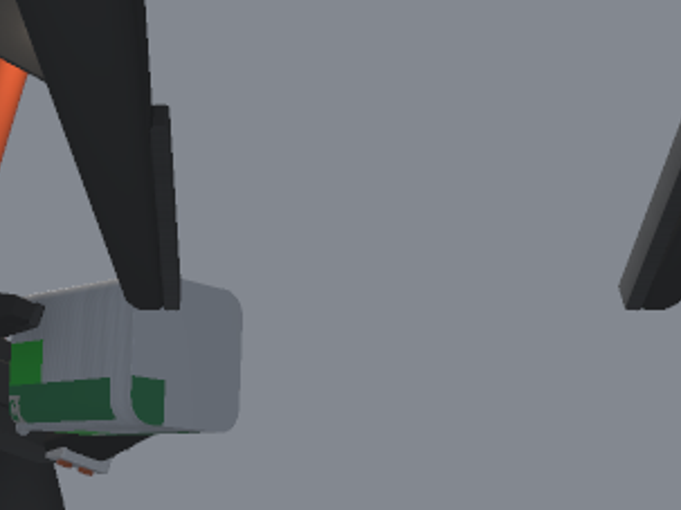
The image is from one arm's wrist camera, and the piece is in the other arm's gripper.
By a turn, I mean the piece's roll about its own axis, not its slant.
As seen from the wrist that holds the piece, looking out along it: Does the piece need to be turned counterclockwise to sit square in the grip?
Yes
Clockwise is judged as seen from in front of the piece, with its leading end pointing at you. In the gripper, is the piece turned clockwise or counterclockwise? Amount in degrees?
16° counterclockwise
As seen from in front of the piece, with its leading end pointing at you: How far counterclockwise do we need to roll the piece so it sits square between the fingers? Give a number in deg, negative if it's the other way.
-16
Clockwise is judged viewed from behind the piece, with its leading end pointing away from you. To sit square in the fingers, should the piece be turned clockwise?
No
